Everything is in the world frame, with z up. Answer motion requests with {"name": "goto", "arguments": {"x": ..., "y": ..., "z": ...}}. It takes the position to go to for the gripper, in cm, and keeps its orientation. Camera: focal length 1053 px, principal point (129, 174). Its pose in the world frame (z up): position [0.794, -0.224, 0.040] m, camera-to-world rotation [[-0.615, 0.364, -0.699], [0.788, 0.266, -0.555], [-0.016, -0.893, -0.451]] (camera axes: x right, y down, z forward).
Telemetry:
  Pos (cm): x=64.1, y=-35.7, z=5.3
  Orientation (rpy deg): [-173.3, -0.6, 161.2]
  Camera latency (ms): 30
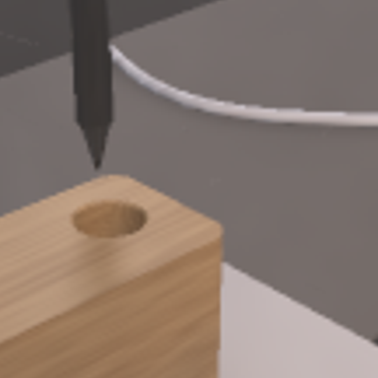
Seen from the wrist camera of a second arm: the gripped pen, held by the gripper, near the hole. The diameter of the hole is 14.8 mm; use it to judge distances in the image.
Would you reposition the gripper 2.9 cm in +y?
{"name": "goto", "arguments": {"x": 64.1, "y": -32.8, "z": 5.3}}
